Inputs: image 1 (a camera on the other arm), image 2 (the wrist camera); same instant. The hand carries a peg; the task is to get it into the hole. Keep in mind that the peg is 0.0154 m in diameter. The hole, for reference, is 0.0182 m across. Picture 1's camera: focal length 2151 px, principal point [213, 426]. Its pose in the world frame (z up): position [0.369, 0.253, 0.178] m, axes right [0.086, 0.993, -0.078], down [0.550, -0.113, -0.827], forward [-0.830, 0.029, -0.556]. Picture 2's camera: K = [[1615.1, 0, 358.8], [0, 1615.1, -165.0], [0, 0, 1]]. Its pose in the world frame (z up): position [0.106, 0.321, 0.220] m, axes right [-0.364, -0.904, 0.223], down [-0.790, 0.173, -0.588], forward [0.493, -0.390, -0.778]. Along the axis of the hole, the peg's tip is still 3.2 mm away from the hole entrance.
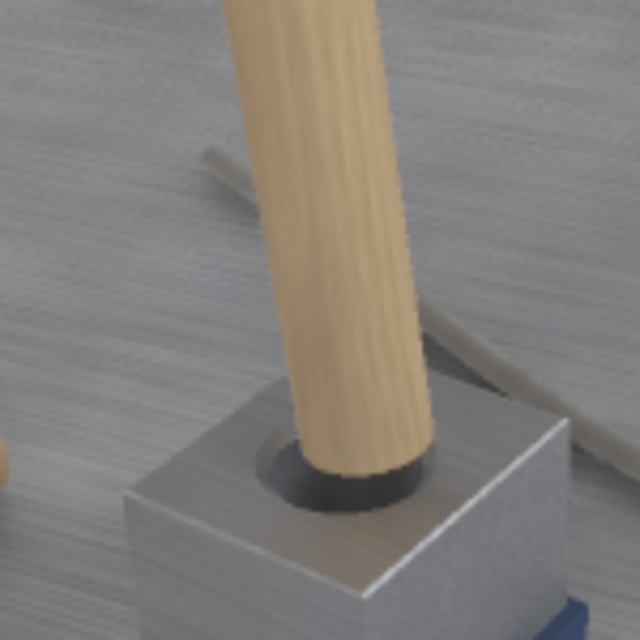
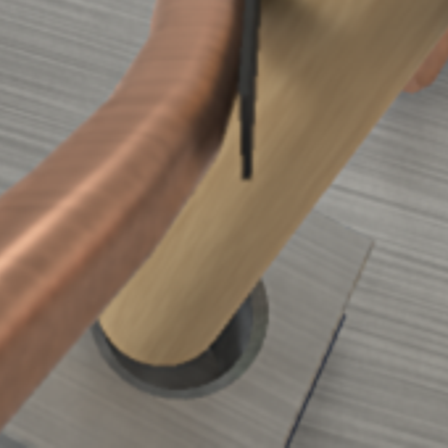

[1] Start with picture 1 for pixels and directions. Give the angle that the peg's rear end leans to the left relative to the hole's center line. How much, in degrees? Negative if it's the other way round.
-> 5

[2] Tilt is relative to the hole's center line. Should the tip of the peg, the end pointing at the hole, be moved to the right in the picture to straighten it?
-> No

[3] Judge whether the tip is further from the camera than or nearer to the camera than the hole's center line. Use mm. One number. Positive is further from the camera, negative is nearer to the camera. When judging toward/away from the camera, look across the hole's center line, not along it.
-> 0

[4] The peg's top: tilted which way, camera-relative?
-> Away from the camera.

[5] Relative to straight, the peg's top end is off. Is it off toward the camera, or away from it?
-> away

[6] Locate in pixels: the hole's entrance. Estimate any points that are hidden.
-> [345, 459]

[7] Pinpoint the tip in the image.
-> [366, 437]

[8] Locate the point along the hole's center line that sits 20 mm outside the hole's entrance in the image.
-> [337, 313]

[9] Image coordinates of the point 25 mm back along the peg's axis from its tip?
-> [336, 247]

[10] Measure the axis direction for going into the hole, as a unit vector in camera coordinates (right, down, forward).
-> [0.08, 0.83, 0.56]

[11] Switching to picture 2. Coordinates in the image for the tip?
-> [161, 299]

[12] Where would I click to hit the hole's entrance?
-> [179, 308]

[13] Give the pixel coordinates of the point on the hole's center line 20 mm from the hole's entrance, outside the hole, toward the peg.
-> [204, 242]

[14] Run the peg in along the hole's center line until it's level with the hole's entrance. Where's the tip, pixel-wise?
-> [157, 309]

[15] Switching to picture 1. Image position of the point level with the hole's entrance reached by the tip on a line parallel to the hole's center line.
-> [368, 460]
